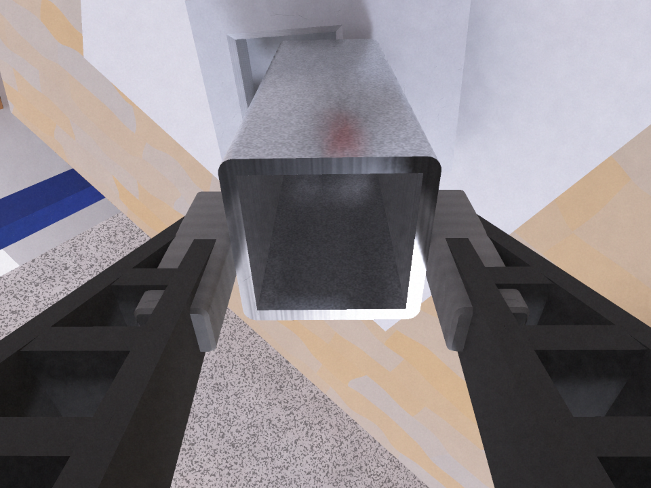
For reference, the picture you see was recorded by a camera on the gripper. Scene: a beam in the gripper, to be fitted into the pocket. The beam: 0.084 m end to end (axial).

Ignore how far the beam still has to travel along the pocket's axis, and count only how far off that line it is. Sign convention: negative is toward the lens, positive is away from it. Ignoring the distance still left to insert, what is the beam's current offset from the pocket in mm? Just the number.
-3
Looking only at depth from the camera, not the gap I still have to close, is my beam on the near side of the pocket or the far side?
It's on the near side.
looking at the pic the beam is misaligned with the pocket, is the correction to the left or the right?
to the left
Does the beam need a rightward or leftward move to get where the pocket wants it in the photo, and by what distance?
Leftward, 12 mm
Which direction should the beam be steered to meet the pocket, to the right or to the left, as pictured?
It should be steered to the left.
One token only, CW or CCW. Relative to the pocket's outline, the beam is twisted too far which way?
CW
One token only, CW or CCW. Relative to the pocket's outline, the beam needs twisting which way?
CCW
